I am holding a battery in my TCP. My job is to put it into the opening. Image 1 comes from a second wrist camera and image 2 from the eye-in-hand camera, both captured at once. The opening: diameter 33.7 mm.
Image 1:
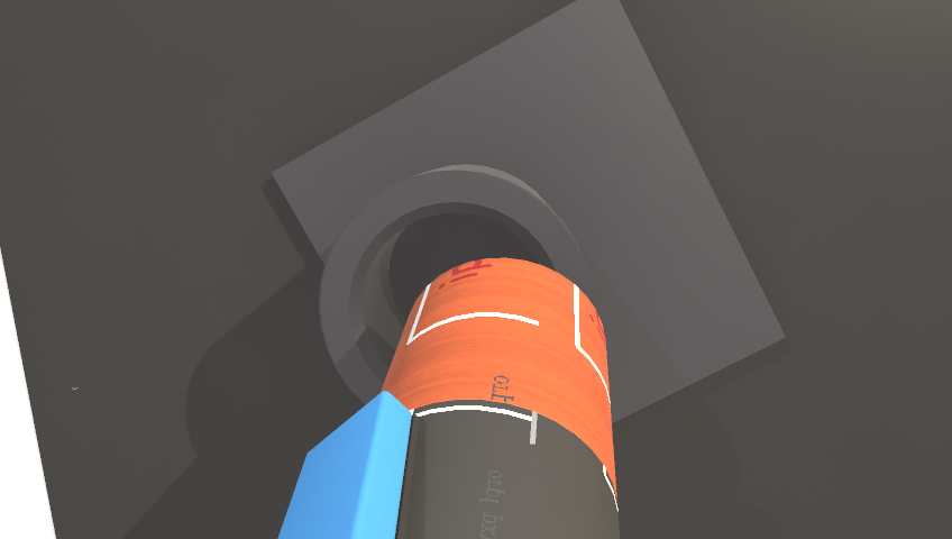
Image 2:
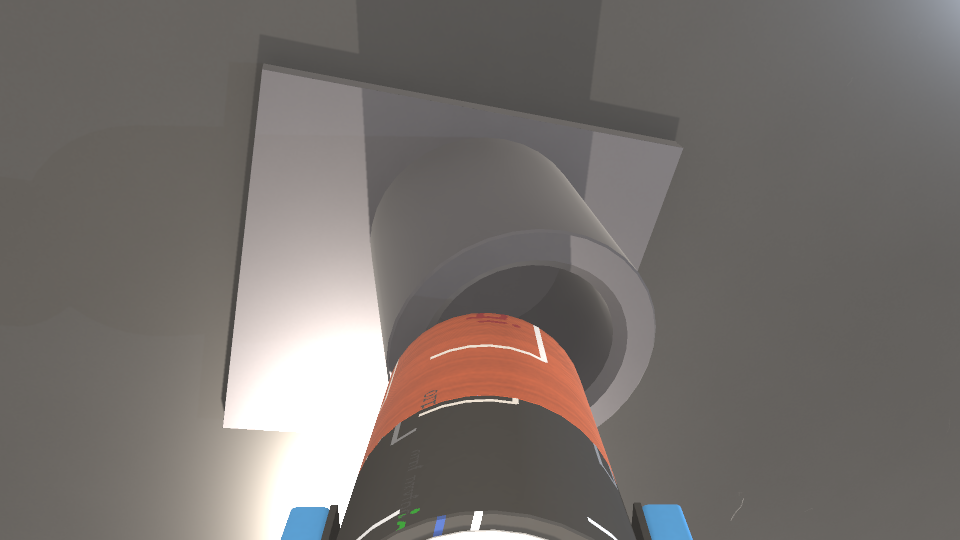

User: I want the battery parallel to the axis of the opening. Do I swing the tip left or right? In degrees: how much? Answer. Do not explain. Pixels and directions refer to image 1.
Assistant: left, 5.0°
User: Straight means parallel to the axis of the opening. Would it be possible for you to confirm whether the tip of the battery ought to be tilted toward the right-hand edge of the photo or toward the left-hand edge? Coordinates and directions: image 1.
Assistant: It ought to be tilted toward the left-hand edge.
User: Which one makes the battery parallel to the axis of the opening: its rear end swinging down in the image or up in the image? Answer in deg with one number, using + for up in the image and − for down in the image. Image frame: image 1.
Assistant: 18.8
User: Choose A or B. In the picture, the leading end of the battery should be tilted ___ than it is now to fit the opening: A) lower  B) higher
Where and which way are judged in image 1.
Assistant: A
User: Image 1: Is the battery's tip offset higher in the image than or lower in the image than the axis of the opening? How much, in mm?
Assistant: lower, 4.2 mm
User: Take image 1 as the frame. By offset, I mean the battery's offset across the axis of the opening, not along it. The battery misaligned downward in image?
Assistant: Yes
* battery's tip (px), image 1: (504, 345)
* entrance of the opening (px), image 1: (455, 309)
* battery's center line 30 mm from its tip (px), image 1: (485, 475)
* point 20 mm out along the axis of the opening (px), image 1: (447, 338)
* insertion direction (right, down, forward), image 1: [0.03, -0.16, 0.99]
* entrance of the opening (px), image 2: (525, 354)
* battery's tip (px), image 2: (484, 407)
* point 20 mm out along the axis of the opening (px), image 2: (556, 429)
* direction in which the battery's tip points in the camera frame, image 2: [0.00, -0.22, 0.98]
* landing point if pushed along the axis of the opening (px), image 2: (475, 377)
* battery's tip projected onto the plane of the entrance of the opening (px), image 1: (504, 332)
